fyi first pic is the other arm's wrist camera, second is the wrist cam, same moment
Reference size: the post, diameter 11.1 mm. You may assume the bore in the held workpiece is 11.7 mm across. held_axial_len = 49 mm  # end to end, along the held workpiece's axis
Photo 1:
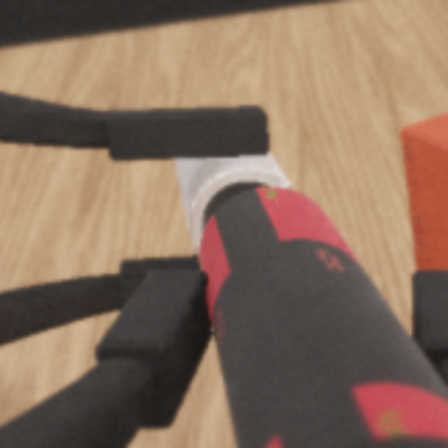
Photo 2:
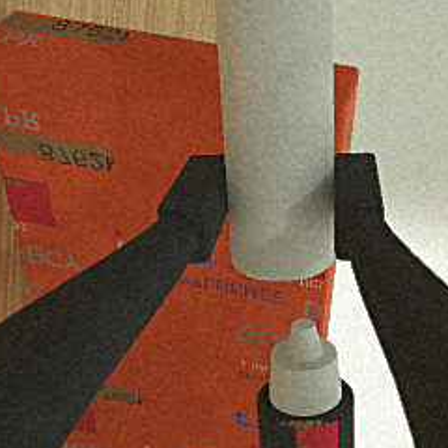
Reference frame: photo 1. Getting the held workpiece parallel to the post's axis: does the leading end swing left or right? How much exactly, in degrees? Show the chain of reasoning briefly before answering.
Leading end at (247, 225)
30 mm back along its center line: (228, 178)
If it were straight, that would be at (228, 178)
The difference has a component of 0.1 px left
At about 6.57 px/mm, that's 0.1 / 6.57 = 0.0 mm
Its rear end leans asin(0.0 / 30) = 0° that way
Final answer: 0°
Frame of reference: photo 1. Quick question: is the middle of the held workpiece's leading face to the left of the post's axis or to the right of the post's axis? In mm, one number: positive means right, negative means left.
-1.1
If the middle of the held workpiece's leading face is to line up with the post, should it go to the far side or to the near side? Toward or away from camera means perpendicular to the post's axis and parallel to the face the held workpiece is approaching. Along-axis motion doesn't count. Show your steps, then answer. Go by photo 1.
Photo 1: leading end at (247, 225), post at (257, 226)
Photo 2: leading end at (283, 258), post at (303, 323)
Let g be the gap along the axis, d the offset away from photo 1's camera, and s the offset to the right in photo 1
s ≈ -1.1 mm
In photo 1 it looks 0.7 mm out along the axis: 0.26 g - 0.97 d - 0.02 s = 0.7
In photo 2 it looks 9.3 mm out along the axis: 0.87 g + 0.19 d + 0.46 s = 9.3
Solving: g = 10.8 mm, d = 2.2 mm
Final answer: Near side
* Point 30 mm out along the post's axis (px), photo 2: (297, 127)
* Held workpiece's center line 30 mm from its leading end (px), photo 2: (275, 48)
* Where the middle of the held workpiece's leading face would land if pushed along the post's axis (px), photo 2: (286, 325)
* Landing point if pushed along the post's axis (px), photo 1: (255, 247)
